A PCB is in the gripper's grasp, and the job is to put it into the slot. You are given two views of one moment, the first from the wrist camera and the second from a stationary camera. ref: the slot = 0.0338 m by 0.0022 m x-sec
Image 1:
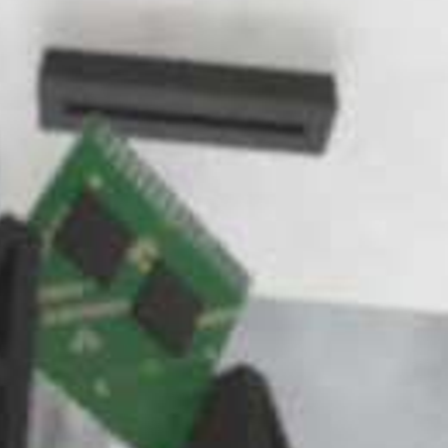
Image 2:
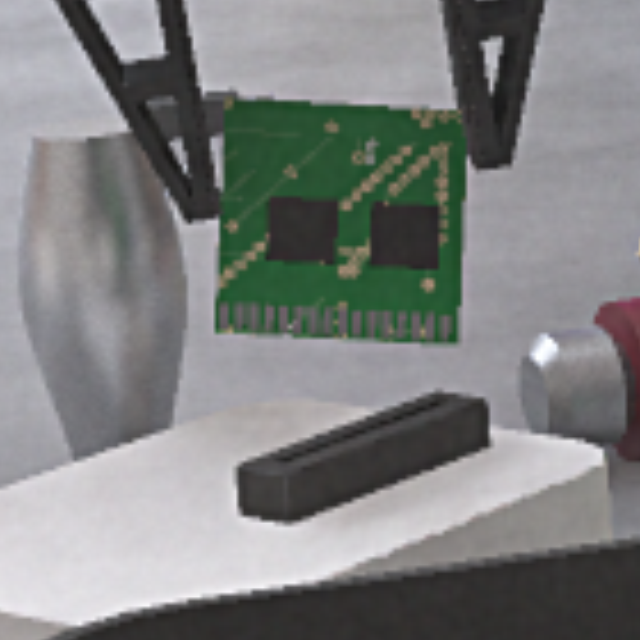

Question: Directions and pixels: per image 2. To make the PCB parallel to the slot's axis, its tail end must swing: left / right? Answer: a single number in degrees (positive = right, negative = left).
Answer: -8

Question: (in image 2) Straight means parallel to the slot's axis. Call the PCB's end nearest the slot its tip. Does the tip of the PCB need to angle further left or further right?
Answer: Further right

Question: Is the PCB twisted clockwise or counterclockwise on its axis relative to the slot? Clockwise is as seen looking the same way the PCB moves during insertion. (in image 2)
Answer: Clockwise

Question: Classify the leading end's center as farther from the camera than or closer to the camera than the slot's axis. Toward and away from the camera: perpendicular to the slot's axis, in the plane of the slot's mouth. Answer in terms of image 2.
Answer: Farther

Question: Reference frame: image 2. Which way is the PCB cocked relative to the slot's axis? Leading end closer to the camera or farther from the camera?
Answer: Closer
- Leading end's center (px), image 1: [177, 200]
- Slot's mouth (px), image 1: [185, 119]
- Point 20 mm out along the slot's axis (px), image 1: [181, 222]
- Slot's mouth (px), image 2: [363, 430]
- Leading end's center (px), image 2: [336, 339]
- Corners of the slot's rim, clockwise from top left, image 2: [272, 461], [438, 399], [450, 401], [284, 463]
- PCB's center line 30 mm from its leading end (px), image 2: [346, 118]
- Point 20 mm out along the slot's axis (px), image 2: [350, 287]
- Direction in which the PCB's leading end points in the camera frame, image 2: [-0.04, 1.00, -0.01]
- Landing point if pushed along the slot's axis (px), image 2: [344, 427]
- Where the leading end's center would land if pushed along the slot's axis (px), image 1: [180, 139]
